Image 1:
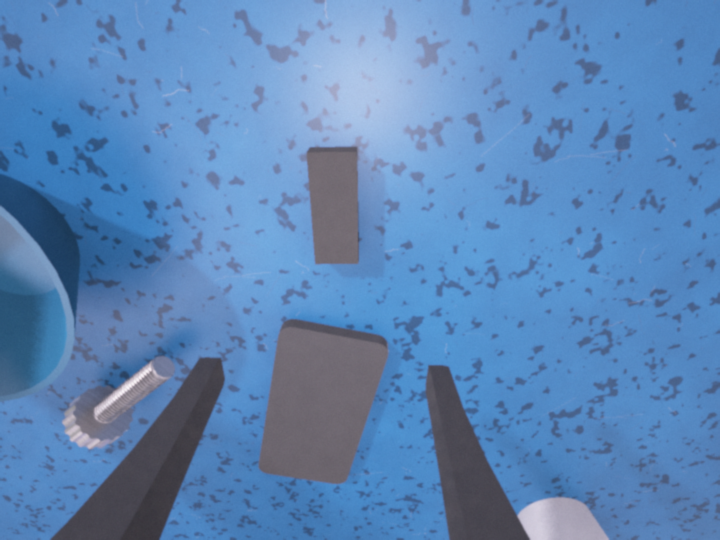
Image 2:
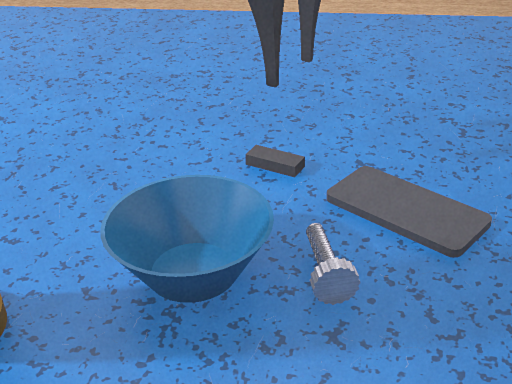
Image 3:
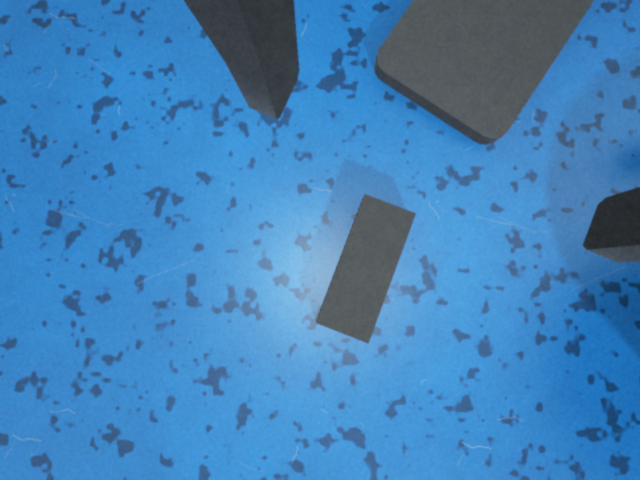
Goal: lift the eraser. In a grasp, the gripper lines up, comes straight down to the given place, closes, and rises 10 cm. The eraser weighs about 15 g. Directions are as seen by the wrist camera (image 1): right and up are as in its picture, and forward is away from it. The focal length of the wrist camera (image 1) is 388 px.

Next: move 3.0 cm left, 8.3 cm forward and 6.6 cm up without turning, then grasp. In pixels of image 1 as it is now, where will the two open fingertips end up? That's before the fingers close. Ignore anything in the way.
[222, 202] and [342, 206]

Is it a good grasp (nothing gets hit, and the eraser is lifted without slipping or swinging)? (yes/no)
no
